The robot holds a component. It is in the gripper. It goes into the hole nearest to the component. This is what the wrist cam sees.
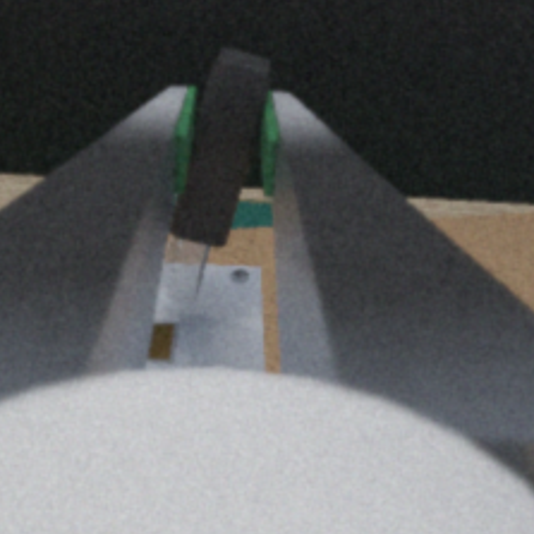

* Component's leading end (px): [182, 286]
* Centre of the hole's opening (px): [155, 340]
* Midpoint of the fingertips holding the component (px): [228, 113]
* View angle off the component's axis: 57 degrees
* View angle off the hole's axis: 54 degrees
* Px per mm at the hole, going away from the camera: 3.0
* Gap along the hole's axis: 8.6 mm
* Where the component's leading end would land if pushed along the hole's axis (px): [180, 321]
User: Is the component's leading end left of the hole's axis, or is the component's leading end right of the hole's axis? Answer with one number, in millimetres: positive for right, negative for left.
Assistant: +5.4
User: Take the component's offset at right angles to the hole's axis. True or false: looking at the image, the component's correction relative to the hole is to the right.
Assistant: False
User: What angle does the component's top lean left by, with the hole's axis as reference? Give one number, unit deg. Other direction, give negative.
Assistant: -12
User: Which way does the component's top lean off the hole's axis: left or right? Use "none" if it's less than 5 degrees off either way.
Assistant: Right
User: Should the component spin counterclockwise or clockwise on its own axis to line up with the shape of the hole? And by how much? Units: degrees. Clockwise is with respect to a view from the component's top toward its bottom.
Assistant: 0 degrees
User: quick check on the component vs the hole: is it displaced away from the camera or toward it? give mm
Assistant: away from the camera, 6.7 mm
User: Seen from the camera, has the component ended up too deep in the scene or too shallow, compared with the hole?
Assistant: Too deep
